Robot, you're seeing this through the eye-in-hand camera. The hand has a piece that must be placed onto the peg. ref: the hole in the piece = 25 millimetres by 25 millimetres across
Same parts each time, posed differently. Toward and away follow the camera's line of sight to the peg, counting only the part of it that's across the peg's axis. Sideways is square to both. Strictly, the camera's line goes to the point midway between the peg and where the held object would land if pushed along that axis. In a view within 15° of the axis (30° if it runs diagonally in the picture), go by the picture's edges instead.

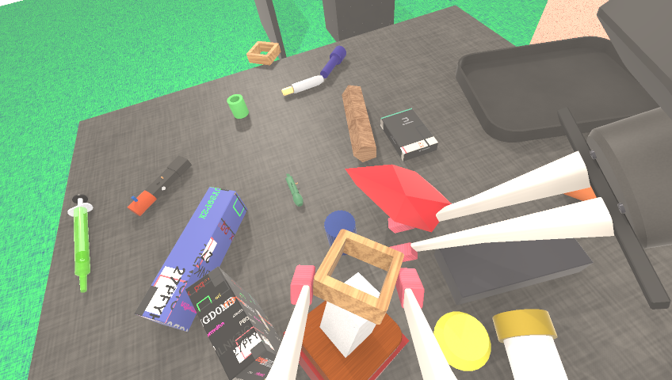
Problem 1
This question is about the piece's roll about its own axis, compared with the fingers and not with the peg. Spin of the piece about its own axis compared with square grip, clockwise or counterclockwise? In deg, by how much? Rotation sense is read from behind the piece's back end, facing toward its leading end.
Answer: 21° clockwise
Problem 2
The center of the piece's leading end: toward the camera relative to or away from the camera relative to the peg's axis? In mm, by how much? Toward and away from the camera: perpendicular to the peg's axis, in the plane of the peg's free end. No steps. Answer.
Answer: 7.0 mm toward
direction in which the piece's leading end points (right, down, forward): [-0.13, 0.75, 0.65]
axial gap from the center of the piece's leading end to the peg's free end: 23.6 mm

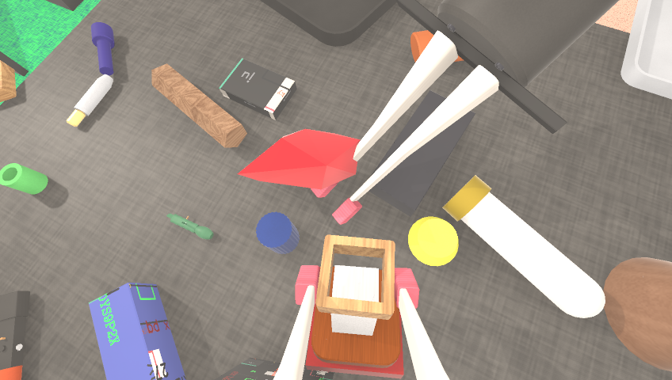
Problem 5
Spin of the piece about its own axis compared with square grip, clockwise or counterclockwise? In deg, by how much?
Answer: 5° clockwise
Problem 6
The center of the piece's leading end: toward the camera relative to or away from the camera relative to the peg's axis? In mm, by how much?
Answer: 0.1 mm away
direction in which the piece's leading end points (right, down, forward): [0.03, 0.54, 0.84]
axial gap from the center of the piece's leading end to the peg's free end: 9.8 mm

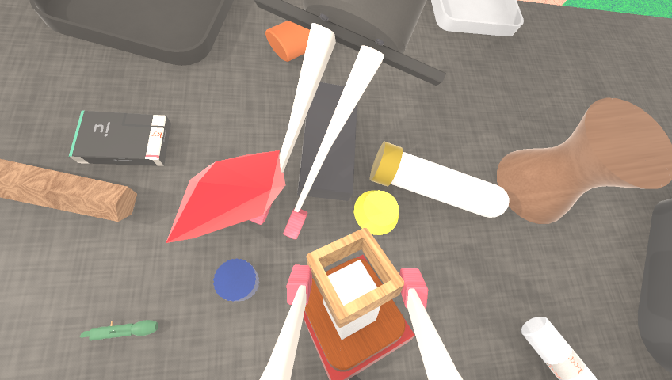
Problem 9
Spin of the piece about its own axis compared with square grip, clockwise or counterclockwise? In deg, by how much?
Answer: 30° counterclockwise
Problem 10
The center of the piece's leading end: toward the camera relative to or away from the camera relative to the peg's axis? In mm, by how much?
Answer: 0.0 mm
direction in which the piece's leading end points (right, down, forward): [0.00, 0.63, 0.78]
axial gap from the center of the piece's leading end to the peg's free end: 10.4 mm

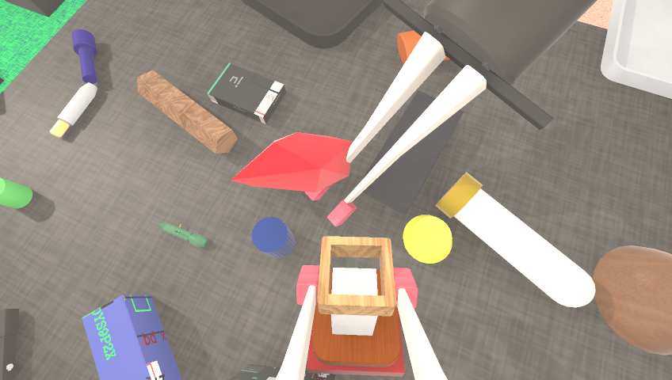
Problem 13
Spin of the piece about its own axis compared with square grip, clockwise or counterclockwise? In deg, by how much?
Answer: 0°
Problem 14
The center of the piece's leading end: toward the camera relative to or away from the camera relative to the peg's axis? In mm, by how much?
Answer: 0.0 mm
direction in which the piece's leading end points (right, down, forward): [0.01, 0.65, 0.76]
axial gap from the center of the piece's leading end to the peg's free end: 11.3 mm

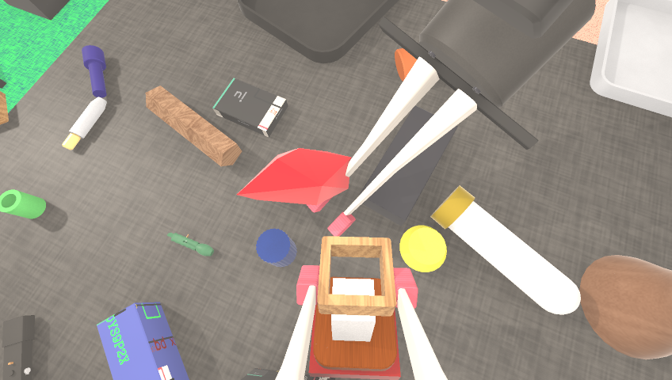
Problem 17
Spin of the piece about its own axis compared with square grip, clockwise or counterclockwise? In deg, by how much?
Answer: 0°
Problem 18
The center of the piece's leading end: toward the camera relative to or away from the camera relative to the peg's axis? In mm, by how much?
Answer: 0.3 mm toward
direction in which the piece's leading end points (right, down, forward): [0.01, 0.65, 0.76]
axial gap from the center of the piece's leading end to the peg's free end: 25.9 mm

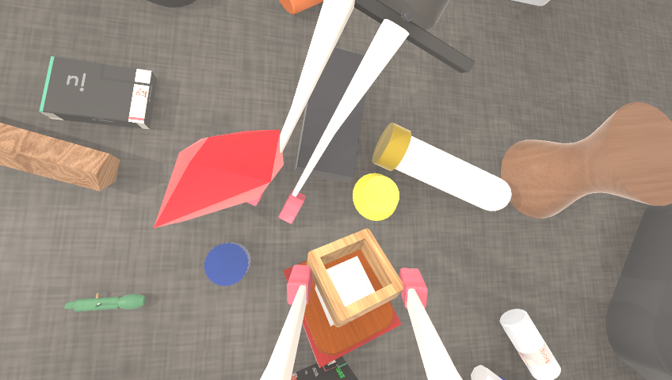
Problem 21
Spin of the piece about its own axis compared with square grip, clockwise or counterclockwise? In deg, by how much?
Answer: 29° counterclockwise
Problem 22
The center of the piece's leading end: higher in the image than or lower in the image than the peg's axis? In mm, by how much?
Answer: 1.4 mm higher
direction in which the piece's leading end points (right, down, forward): [-0.13, 0.59, 0.80]
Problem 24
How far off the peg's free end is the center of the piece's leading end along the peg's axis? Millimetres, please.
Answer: Can't tell exactly from nearly end-on: probably 0 to 12 mm. A side view would help.

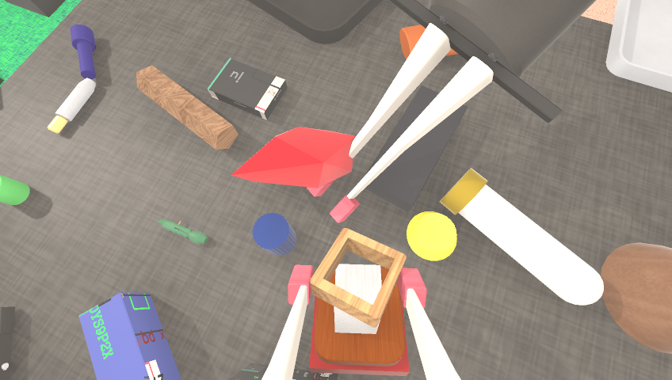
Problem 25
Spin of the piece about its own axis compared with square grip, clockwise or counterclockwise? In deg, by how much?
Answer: 27° clockwise
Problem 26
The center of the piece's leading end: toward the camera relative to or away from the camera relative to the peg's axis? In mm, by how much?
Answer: 0.2 mm away
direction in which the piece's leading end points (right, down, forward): [0.01, 0.66, 0.75]
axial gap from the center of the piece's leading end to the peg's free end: 6.3 mm

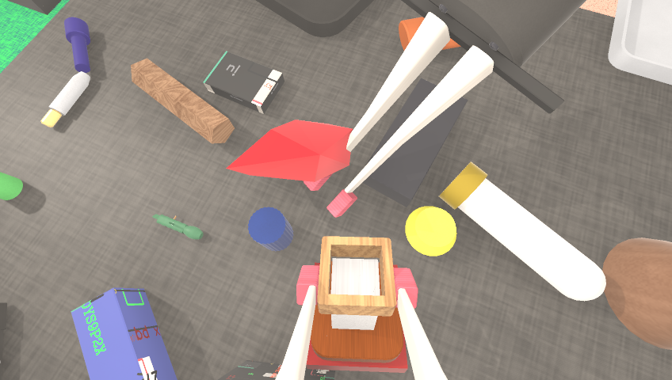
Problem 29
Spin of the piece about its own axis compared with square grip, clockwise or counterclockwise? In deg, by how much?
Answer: 0°
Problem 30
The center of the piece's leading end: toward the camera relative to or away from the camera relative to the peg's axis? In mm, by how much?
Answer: 0.3 mm toward
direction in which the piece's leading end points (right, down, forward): [0.01, 0.65, 0.76]
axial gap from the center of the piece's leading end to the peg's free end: 1.2 mm
